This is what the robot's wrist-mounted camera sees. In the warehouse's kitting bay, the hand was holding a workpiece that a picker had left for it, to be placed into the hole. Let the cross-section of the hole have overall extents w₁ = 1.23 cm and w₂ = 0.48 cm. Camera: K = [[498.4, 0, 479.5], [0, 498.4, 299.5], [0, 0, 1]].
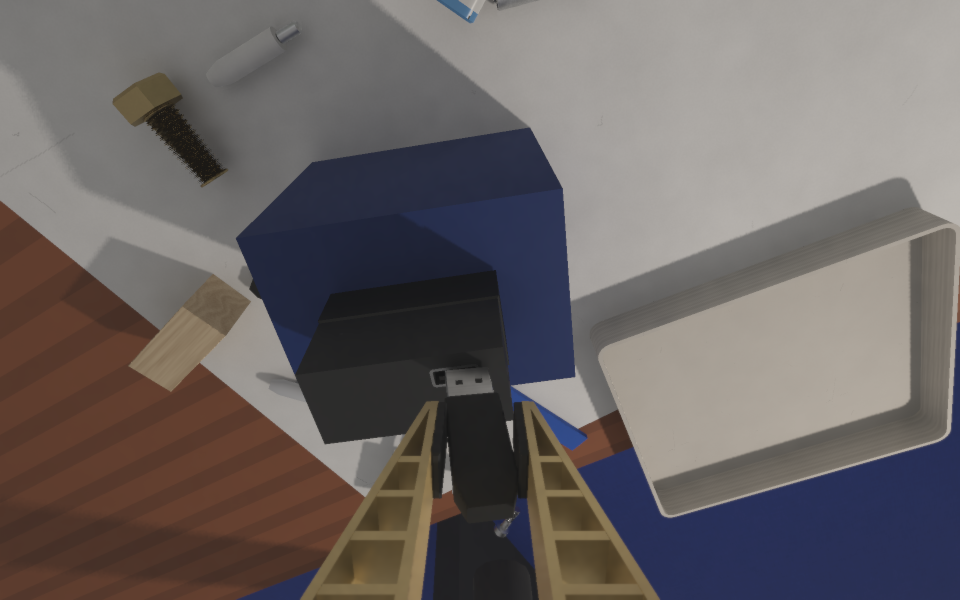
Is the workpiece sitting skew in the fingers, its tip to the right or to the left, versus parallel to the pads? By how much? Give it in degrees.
left, 7.7°
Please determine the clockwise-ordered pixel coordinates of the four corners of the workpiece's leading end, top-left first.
(444, 369), (488, 366), (487, 378), (445, 382)
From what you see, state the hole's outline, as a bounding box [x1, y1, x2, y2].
[432, 366, 478, 385]
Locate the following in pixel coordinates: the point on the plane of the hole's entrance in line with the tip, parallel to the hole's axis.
(466, 370)
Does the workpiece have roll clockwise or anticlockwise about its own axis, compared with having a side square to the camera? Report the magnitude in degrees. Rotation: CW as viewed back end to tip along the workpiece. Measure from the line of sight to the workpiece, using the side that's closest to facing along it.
clockwise, 6.8°
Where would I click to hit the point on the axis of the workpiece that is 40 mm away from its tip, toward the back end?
(487, 496)
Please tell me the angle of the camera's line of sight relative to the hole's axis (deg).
39.0°
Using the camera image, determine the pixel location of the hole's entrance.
(455, 375)
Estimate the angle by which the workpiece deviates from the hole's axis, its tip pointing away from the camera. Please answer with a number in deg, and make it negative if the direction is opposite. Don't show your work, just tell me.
-1.2
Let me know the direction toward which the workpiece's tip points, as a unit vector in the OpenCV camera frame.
[-0.13, -0.52, 0.84]
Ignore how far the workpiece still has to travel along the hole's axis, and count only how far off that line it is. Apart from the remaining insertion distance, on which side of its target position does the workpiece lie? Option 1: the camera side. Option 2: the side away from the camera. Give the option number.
1
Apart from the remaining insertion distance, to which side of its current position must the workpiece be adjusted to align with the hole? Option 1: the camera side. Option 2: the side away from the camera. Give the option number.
2
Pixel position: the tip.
(466, 374)
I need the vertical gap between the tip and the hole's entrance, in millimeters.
1.7 mm
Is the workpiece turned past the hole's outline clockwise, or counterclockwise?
clockwise
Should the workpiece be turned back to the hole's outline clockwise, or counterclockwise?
counterclockwise
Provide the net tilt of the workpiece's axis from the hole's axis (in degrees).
6.5°
